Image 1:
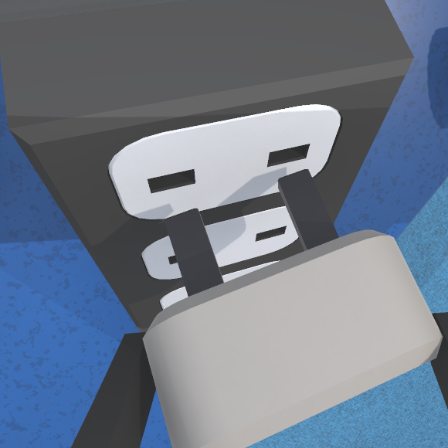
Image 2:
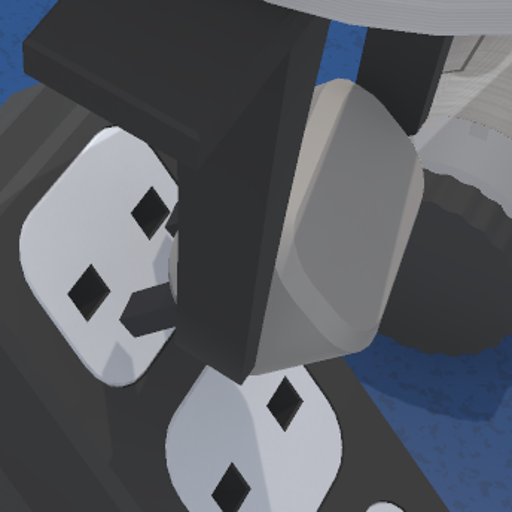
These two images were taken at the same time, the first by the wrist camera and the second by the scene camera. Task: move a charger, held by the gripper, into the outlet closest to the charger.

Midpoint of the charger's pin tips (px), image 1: (238, 195)
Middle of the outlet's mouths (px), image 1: (232, 167)
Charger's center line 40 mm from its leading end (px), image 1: (319, 406)
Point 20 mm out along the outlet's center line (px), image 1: (262, 267)
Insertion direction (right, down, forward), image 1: [-0.33, -0.86, 0.39]
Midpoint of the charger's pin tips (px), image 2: (153, 268)
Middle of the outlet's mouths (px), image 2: (120, 251)
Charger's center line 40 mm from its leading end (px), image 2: (357, 206)
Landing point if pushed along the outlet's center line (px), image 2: (137, 272)
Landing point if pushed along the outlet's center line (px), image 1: (233, 178)
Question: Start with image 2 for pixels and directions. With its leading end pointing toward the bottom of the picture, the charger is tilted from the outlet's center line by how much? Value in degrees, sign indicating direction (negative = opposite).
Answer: 2
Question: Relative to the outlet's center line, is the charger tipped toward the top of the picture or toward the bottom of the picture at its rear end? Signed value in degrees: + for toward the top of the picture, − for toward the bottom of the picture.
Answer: 2
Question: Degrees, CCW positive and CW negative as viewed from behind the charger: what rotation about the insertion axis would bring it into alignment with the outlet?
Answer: -7°
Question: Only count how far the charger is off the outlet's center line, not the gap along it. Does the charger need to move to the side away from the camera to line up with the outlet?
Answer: No
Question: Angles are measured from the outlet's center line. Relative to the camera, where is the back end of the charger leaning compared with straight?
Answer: Away from the camera
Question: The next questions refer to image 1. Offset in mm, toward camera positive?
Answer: -4.7 mm
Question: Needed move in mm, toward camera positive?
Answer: 4.7 mm
